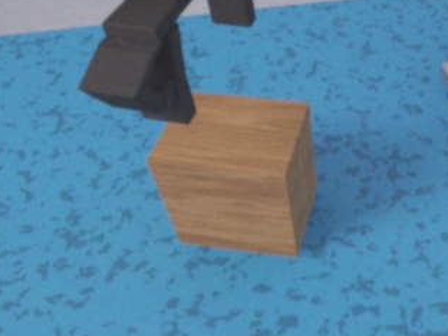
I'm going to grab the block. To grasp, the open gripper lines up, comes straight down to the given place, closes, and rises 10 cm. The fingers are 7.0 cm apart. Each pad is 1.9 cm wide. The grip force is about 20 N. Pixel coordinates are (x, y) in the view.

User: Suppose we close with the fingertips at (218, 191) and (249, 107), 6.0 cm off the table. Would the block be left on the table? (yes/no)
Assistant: no
